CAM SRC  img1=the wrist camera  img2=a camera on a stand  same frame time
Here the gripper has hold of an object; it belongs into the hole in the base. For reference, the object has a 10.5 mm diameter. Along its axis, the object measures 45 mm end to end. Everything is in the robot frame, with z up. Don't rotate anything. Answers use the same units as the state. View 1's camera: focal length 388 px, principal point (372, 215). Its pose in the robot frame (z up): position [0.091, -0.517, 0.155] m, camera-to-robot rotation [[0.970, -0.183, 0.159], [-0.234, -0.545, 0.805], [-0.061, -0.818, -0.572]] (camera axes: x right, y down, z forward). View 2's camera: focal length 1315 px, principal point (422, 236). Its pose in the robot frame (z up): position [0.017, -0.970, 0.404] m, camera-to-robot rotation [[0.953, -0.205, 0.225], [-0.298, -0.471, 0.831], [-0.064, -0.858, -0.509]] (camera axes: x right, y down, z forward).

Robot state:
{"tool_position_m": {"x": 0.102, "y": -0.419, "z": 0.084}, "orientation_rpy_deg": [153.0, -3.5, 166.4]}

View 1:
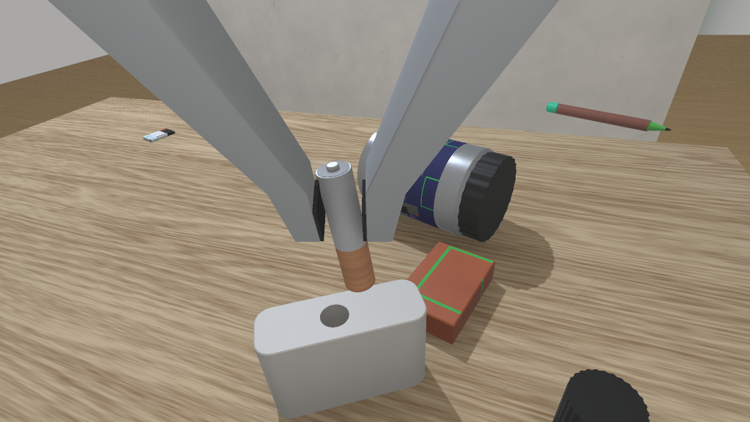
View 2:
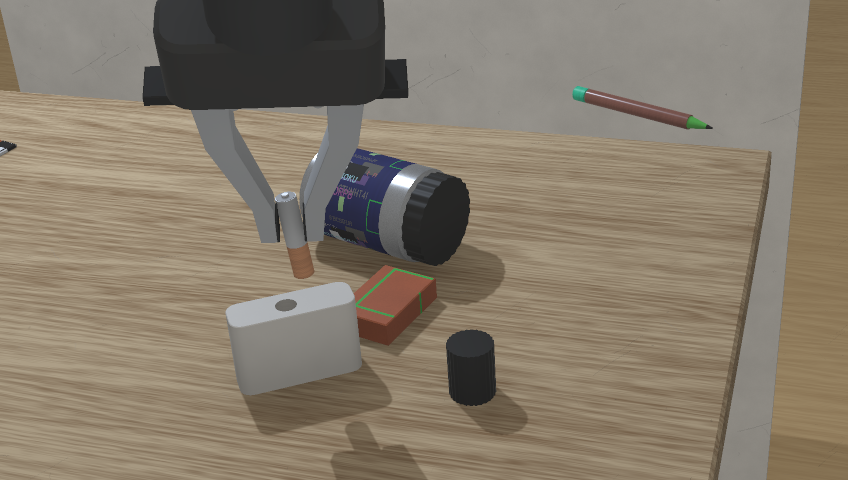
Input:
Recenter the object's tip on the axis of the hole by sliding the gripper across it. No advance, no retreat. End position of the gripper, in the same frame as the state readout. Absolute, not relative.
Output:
{"x": 0.091, "y": -0.414, "z": 0.084}
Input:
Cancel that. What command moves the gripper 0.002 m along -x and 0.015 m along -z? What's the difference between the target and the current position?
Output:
{"x": -0.002, "y": 0.000, "z": -0.015}
